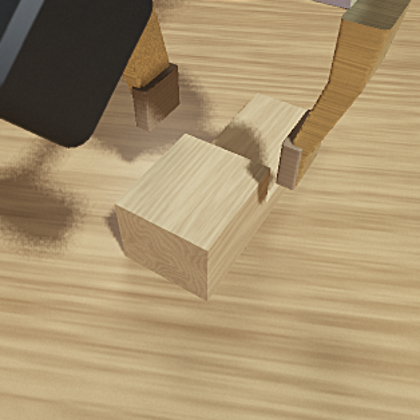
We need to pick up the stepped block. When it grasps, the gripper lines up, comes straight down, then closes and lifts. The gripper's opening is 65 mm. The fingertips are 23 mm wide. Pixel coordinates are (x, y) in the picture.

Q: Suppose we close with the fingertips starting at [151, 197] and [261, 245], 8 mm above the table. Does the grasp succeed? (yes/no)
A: yes
